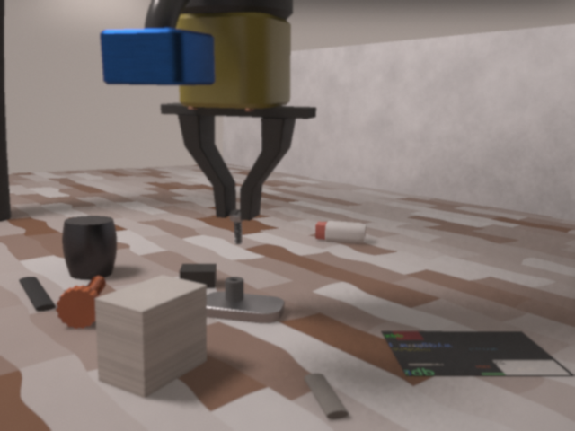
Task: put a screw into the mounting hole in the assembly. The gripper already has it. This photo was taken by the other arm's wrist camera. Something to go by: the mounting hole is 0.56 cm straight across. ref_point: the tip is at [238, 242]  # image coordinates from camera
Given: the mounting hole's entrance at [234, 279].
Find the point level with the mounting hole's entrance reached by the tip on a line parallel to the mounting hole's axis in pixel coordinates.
[237, 280]
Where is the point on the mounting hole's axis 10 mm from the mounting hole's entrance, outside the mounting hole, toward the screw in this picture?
[234, 264]
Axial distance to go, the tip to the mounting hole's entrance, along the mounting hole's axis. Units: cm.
2.45 cm
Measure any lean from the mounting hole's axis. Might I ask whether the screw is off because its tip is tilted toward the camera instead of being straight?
No
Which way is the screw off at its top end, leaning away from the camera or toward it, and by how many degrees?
Toward the camera, 17°
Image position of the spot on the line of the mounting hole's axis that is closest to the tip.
[234, 241]
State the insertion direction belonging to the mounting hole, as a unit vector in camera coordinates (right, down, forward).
[-0.03, 0.98, 0.20]
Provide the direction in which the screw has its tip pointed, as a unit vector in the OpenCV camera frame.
[-0.02, 0.88, 0.47]
